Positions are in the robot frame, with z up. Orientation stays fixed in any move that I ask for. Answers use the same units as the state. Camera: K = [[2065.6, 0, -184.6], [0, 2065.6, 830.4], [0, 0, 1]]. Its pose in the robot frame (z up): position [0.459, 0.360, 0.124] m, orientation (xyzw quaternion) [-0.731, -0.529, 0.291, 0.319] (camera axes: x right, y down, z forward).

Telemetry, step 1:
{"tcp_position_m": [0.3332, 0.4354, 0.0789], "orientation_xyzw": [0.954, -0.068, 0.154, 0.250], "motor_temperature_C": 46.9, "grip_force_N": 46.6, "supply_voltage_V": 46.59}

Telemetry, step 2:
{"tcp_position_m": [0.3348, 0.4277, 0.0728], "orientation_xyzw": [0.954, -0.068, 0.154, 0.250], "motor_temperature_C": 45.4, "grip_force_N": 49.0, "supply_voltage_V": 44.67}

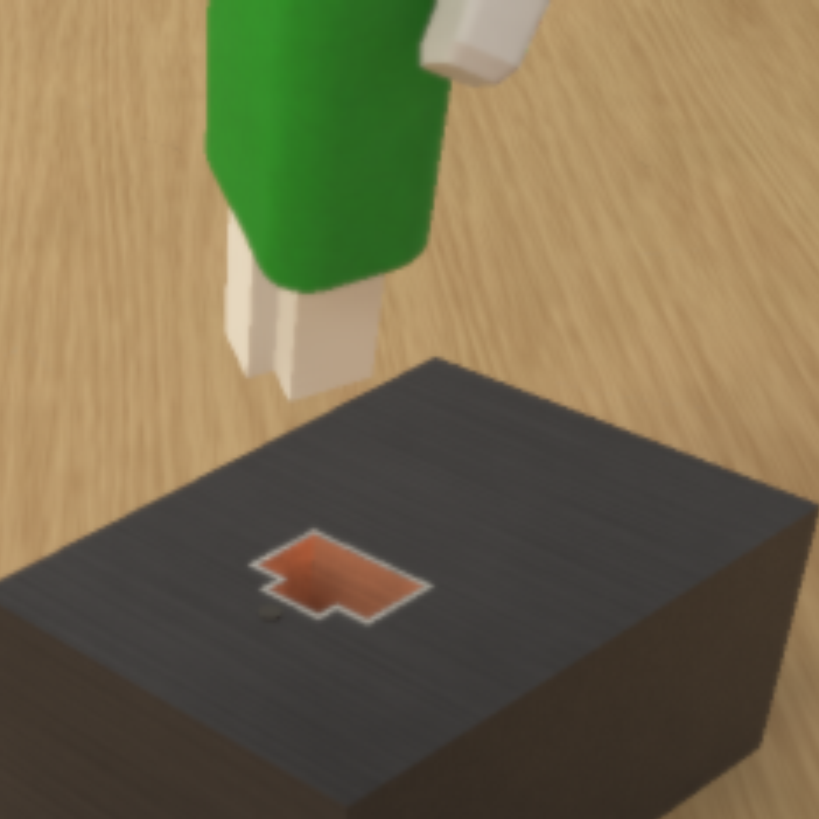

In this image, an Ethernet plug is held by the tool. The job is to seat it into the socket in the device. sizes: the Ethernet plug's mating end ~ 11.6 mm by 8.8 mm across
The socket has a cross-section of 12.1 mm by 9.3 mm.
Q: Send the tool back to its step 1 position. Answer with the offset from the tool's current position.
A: [-0.0016, 0.0077, 0.0061]
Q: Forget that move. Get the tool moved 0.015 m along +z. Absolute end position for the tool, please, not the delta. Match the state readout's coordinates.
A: [0.3348, 0.4277, 0.0878]
